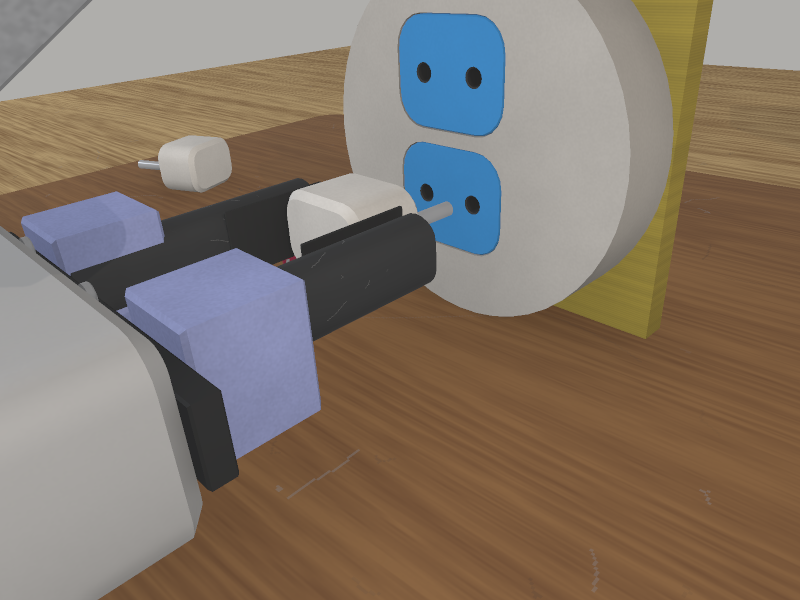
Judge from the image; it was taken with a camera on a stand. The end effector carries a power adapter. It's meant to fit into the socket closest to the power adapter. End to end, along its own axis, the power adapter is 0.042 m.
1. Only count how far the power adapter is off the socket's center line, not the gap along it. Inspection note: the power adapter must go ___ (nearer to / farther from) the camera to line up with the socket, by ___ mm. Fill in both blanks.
Nearer to, 3.6 mm
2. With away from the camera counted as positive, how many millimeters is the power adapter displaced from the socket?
3.6 mm
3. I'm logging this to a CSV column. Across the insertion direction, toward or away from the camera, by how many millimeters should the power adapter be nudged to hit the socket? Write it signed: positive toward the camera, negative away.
3.6
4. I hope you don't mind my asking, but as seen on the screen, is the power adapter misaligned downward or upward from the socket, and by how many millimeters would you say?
Upward, 1.7 mm
